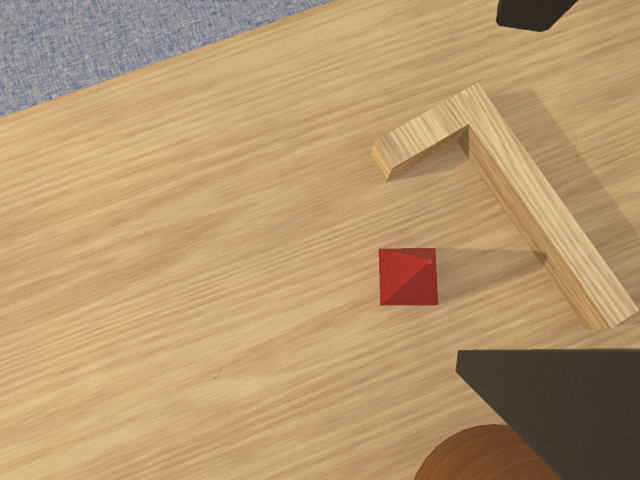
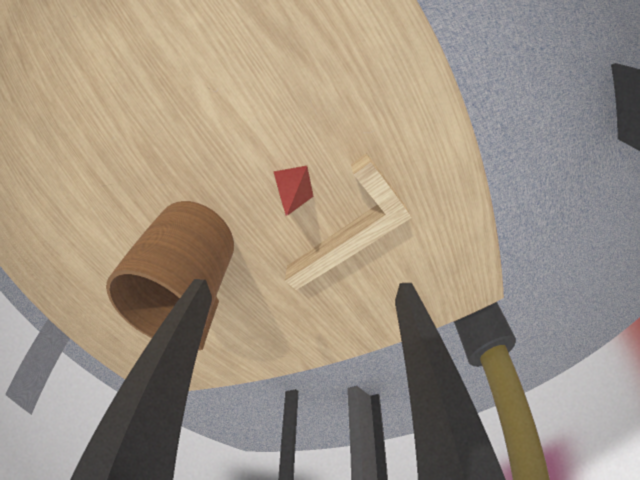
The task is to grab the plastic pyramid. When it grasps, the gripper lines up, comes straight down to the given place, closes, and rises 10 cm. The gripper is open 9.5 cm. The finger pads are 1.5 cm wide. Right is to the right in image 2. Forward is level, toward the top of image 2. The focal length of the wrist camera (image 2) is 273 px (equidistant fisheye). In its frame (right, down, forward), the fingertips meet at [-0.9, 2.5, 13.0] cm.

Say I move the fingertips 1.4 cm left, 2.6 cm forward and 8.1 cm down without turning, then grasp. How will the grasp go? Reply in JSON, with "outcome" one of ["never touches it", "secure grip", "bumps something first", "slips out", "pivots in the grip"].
{"outcome": "never touches it"}

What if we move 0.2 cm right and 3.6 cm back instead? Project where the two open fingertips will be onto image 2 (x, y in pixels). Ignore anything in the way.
[229, 330] and [389, 333]

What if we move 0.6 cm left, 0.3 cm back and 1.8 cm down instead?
[210, 269] and [379, 272]

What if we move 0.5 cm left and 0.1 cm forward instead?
[199, 285] and [388, 289]

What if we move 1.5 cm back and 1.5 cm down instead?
[223, 288] and [387, 291]

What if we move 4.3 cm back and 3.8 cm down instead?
[240, 292] and [375, 294]

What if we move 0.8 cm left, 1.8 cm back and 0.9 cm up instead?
[199, 321] and [378, 327]

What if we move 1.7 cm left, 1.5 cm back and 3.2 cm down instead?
[206, 268] and [355, 271]

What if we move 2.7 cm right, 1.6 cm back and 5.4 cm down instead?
[276, 250] and [413, 250]
